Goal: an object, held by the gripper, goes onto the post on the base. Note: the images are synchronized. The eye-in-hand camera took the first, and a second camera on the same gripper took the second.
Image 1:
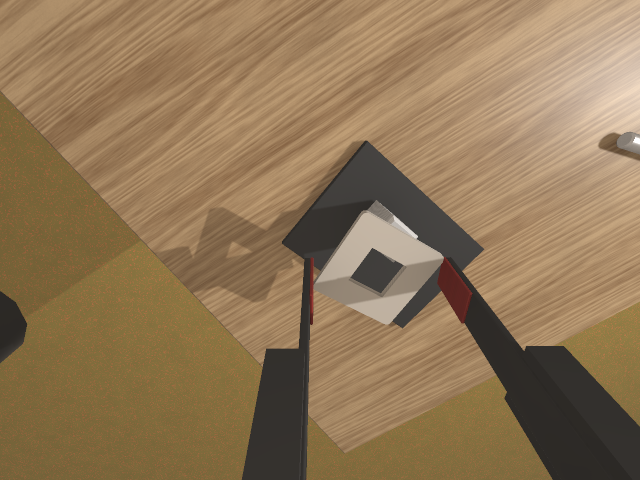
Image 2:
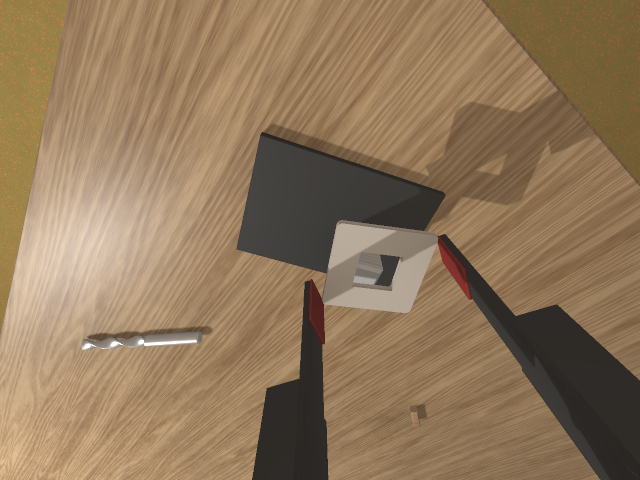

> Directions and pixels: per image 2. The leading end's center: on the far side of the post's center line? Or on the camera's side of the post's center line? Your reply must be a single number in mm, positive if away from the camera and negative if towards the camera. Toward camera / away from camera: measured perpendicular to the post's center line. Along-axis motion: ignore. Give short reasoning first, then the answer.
Image 2: leading end at (375, 268), post at (360, 280)
Image 1: leading end at (376, 269), post at (394, 240)
Let g be the gap along the axis, d the offset away from image 2's camera, and s the offset to the right in image 2
s ≈ 10.1 mm
In image 2 it looks -6.2 mm out along the axis: 0.67 g + 0.74 d - 0.03 s = -6.2
In image 1 it looks 6.2 mm out along the axis: 0.48 g - 0.54 d - 0.69 s = 6.2
Solving: g = 9.2 mm, d = -16.3 mm
Answer: -16.3

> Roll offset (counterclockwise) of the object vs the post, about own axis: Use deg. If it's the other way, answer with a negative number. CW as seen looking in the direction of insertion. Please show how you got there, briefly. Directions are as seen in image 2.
Across its leading end, its midline runs from (328, 262) to (421, 273)
Matched to the post, that would run from (330, 256) to (418, 279)
So it's rolled about 9° counterclockwise
Answer: 9

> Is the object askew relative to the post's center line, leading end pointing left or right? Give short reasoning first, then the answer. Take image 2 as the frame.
Leading end at (375, 268)
10 mm back along its center line: (378, 278)
If it were straight, that would be at (377, 279)
The difference has a component of 1.2 px right
At about 1.81 px/mm, that's 1.2 / 1.81 = 0.7 mm
Its rear end leans asin(0.7 / 10) = 4° that way, so its leading end points left
Answer: left

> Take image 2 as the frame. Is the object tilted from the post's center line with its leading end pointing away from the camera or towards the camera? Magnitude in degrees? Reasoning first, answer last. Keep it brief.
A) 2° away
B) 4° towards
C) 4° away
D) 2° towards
If it were straight, the object would be seen about 40° from end-on
It's seen about 36° from end-on
Its rear end leans 40 - 36 = 4° towards the camera, so its leading end points away from the camera
Answer: C

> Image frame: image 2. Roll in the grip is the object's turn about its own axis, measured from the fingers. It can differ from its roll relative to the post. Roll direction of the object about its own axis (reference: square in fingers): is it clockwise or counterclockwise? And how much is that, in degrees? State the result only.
31° clockwise
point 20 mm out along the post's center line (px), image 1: (406, 254)
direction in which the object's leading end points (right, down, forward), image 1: [-0.02, -0.42, 0.91]
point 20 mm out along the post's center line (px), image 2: (363, 303)
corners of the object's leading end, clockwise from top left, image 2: (337, 219), (437, 232), (407, 308), (321, 299)
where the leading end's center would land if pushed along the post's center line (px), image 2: (373, 258)
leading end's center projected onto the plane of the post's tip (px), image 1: (372, 263)

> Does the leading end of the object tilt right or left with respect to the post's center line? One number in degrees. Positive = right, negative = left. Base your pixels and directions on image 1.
4

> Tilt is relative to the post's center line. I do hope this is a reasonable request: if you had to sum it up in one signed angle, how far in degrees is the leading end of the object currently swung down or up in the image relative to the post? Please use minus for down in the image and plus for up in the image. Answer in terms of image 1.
+4°

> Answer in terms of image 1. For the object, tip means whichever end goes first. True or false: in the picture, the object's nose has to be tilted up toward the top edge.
False
